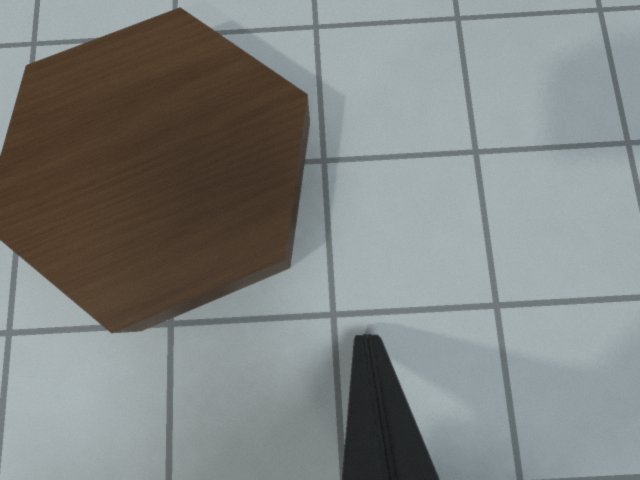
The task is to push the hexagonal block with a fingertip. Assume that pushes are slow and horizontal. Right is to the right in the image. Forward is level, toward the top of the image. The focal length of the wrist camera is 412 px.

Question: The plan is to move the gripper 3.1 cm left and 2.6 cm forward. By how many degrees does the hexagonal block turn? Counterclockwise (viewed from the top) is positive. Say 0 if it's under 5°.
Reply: 0

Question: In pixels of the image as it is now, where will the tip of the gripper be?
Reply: [248, 239]

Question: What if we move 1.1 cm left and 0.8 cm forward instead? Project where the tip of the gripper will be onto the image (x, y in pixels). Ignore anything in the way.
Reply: [322, 306]

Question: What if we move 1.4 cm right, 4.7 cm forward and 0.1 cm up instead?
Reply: [414, 161]
